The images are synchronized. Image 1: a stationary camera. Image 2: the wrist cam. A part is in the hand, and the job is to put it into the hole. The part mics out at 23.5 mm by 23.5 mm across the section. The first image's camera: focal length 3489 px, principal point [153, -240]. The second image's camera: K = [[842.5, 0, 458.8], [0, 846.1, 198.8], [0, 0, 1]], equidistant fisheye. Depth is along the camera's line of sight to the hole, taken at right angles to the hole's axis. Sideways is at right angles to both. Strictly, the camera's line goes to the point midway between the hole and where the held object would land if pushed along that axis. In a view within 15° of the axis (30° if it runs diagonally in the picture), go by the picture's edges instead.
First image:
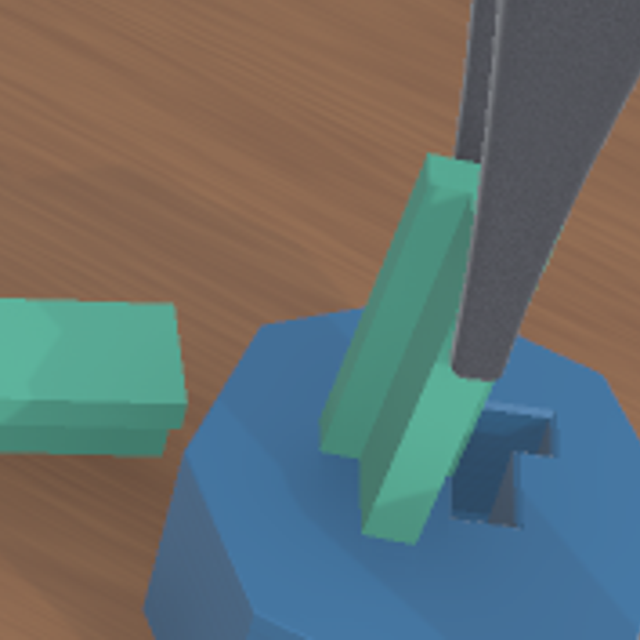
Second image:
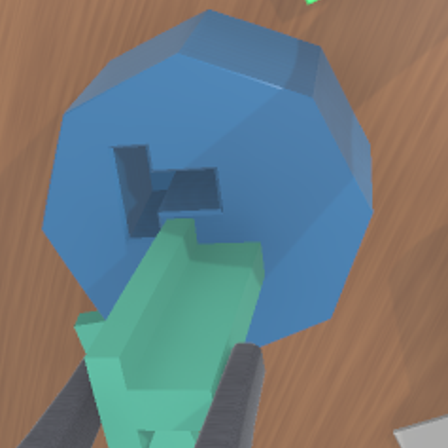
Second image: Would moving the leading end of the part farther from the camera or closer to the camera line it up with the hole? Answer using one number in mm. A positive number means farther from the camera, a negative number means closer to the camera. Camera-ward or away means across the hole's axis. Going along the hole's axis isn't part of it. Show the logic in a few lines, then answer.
The second image: tip at [217, 260], hole at [167, 193]
The first image: tip at [386, 485], hole at [483, 460]
Let g be the gap along the axis, d the offset away from the second image's camera, and s the offset to the right in the second image
s ≈ 17.6 mm
In the second image it looks 10.0 mm out along the axis: 0.48 g + 0.87 d - 0.08 s = 10.0
In the first image it looks -9.5 mm out along the axis: 0.67 g + 0.12 d - 0.74 s = -9.5
Solving: g = 3.2 mm, d = 11.3 mm
So: -11.3
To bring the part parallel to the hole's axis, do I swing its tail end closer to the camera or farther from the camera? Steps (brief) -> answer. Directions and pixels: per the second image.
If it were straight, the part would be seen about 32° from end-on
It's seen about 29° from end-on
Its tail end leans 32 - 29 = 3° closer to the camera, so its tip points farther from the camera
So: Farther
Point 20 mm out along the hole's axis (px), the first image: [509, 385]
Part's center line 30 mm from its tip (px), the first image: [438, 365]
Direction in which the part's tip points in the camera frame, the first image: [-0.24, 0.77, 0.59]
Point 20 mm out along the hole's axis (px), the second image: [150, 232]
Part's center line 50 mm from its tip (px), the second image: [171, 369]
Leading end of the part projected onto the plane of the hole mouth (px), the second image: [219, 254]
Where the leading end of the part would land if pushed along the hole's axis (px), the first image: [382, 497]
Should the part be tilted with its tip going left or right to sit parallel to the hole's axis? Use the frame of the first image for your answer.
Right
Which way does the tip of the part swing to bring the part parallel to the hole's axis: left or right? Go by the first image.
Right
